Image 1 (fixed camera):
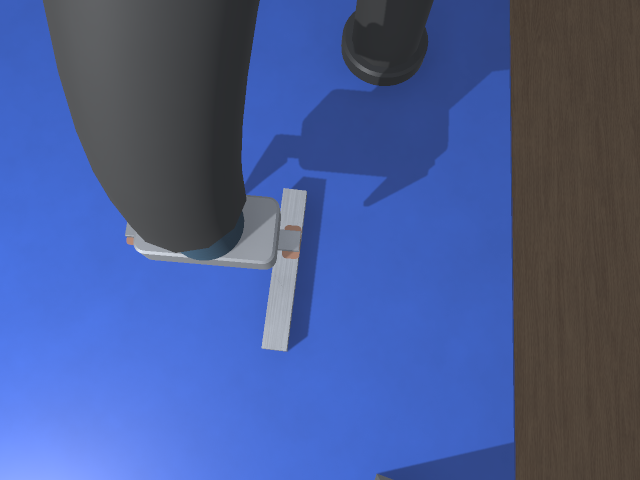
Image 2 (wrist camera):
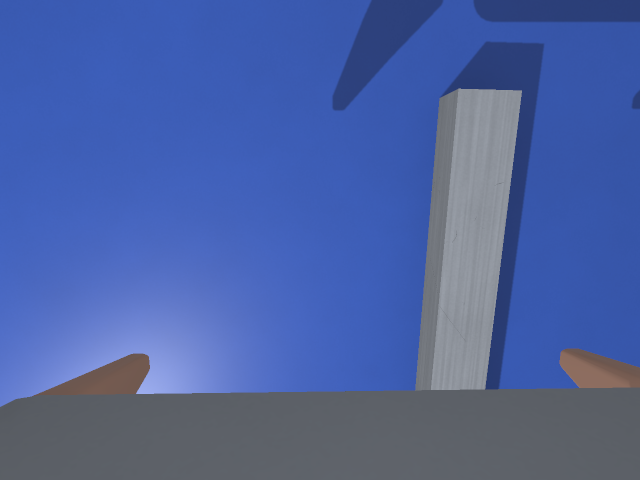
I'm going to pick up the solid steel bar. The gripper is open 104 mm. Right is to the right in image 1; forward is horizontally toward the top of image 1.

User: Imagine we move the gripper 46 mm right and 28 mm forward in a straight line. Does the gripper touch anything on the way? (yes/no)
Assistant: no
